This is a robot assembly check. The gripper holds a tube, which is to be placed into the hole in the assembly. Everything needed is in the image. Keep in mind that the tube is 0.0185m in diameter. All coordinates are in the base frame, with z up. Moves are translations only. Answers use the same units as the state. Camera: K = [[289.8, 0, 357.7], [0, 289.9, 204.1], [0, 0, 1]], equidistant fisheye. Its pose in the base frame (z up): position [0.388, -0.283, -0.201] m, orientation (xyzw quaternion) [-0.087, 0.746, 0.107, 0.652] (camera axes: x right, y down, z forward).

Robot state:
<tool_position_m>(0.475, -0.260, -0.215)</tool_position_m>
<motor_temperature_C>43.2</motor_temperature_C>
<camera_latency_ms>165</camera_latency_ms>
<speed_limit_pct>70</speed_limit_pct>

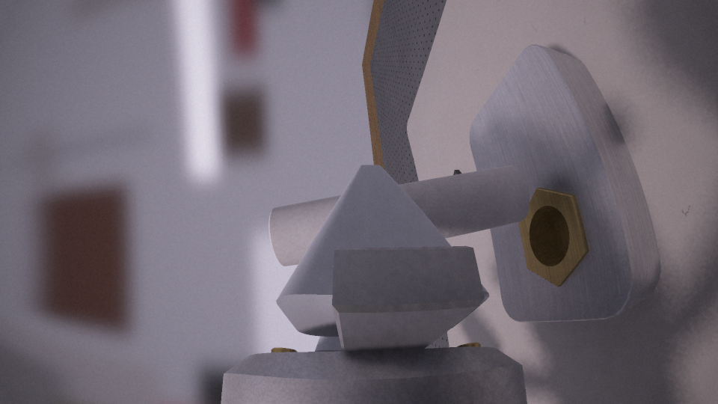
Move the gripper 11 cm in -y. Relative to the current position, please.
(0.000, -0.110, 0.000)
